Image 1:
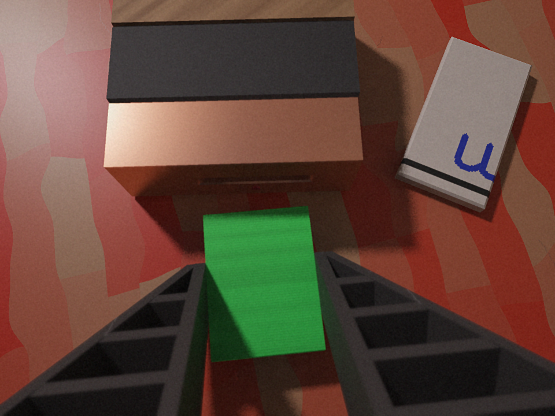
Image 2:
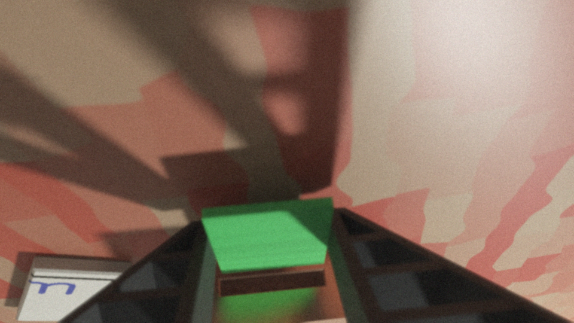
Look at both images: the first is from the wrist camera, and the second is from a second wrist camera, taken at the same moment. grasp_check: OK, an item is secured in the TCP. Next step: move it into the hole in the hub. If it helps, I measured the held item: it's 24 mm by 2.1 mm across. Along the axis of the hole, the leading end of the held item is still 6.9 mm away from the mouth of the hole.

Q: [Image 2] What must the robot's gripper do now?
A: Tilt the item's rear end 4° to the right, pivoting on its leading end. Move the item 2.1 mm nearer to the camera. Then guide it straight in.
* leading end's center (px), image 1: x=255, y=211
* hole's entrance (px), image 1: x=254, y=180
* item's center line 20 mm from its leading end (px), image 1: x=263, y=298
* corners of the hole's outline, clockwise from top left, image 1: x=197, y=178, x=311, y=175, x=310, y=181, x=200, y=184
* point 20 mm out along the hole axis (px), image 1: x=256, y=266
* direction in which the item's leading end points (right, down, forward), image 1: [-0.10, -0.95, 0.29]
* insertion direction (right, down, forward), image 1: [-0.03, -0.96, 0.29]
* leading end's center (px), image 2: x=273, y=264
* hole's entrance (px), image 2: x=272, y=282
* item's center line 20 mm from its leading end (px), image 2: x=270, y=232
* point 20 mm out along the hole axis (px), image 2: x=276, y=253
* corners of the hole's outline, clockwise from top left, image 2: x=219, y=280, x=322, y=269, x=325, y=284, x=220, y=295
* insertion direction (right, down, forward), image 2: [-0.06, 0.52, 0.85]
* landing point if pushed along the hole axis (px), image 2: x=271, y=274
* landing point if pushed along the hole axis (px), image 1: x=255, y=183
